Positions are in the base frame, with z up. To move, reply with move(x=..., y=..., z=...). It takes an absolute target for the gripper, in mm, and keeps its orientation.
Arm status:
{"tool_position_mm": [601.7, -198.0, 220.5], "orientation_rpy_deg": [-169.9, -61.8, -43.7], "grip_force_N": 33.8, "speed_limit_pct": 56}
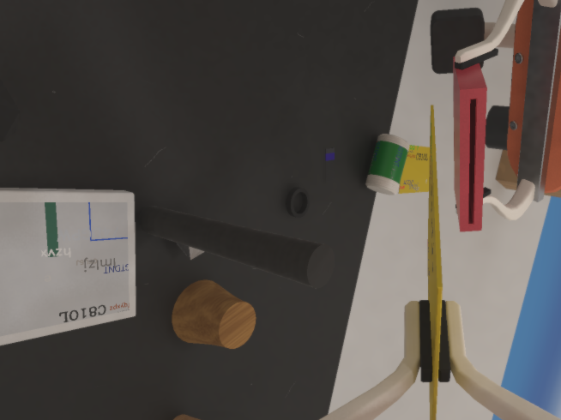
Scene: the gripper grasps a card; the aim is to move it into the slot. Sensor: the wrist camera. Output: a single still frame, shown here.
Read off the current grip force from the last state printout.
33.8 N
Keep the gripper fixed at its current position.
move(x=601.7, y=-198.0, z=220.5)
